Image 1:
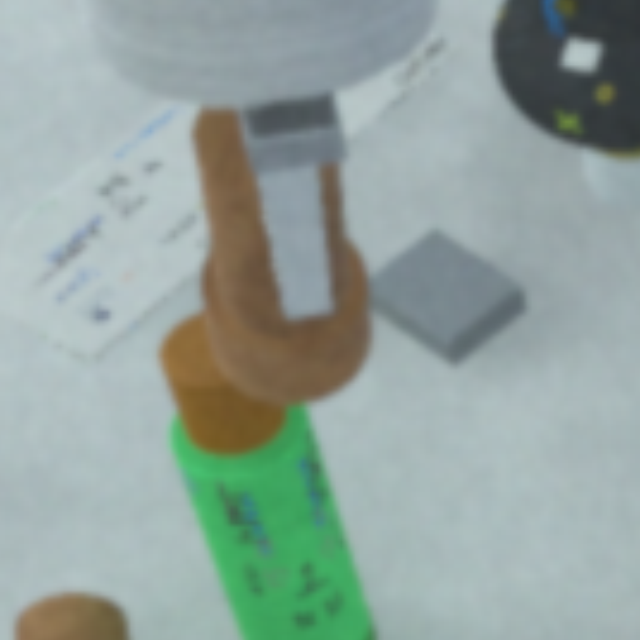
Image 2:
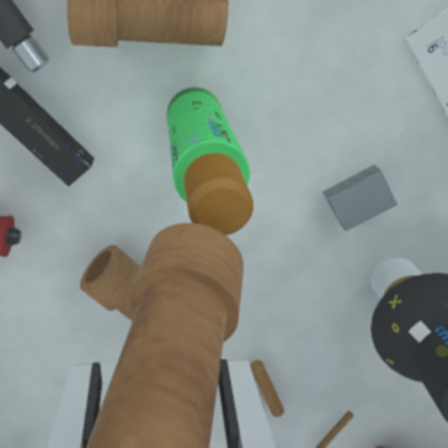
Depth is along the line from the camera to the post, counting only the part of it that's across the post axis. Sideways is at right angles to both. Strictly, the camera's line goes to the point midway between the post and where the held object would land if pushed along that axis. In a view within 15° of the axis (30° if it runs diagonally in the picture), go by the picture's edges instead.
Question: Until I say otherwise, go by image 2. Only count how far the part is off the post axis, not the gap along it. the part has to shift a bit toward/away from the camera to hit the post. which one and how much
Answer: toward, 12.0 mm
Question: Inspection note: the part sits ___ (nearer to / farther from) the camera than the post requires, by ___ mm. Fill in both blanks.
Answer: Farther from, 12.0 mm
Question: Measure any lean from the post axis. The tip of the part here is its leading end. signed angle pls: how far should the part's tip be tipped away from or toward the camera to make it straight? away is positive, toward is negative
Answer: +2°
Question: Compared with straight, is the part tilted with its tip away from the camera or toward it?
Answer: It's tilted with its tip toward the camera.
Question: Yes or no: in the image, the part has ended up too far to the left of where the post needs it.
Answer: Yes
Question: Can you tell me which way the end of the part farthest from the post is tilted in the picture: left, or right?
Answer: Left
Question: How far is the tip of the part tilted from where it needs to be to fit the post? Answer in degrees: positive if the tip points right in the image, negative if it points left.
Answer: +15°
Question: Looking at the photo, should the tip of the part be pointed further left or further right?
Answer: It should be pointed further left.
